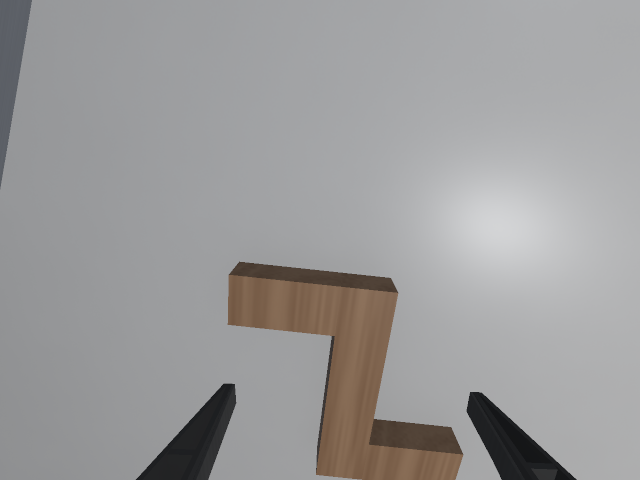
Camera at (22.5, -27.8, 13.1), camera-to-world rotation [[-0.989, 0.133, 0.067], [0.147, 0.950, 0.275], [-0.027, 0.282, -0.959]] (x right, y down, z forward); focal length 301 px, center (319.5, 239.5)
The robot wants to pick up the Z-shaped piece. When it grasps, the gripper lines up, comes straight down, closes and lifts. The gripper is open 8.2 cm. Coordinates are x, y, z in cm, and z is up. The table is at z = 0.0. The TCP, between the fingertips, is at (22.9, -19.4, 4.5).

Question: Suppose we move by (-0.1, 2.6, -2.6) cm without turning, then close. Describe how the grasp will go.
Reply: The fingers miss it, and close on air.

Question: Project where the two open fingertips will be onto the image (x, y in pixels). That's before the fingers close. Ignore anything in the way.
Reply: (266, 396) and (444, 402)

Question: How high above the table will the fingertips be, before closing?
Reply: 1.8 cm

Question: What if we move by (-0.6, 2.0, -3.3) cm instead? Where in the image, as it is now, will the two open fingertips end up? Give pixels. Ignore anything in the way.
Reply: (277, 372) and (450, 378)

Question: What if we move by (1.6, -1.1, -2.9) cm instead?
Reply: (213, 327) and (399, 333)
